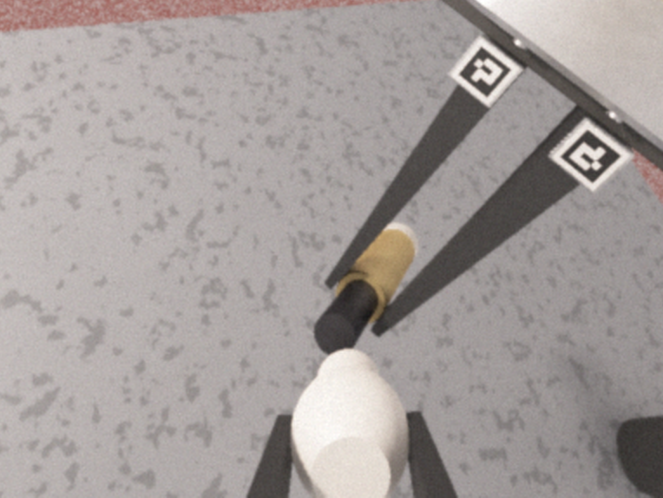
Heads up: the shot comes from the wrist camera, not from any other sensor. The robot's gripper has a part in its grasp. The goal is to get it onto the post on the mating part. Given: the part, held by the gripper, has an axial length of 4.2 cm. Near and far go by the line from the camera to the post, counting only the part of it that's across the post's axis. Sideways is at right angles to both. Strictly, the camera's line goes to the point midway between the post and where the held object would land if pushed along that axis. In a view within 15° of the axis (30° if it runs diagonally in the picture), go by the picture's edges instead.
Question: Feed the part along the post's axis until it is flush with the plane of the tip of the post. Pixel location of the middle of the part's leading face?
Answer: [354, 368]
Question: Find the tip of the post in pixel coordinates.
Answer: [334, 335]
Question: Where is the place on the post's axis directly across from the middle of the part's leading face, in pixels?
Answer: [327, 345]
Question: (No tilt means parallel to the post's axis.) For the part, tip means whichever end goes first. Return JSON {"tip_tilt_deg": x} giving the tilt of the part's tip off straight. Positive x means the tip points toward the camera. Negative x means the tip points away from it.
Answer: {"tip_tilt_deg": -11}
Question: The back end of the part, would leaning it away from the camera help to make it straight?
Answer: Yes
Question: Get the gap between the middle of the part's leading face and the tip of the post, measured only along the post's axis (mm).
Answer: 7.0 mm
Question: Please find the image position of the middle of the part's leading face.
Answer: [348, 380]
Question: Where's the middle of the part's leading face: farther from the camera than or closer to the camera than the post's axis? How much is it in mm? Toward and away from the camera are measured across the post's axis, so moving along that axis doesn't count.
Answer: Farther, 5.2 mm
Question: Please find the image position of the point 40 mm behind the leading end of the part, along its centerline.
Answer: [350, 470]
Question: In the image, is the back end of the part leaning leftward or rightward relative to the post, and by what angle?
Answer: Rightward, 16°
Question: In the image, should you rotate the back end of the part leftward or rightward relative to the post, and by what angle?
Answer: Leftward, 16°
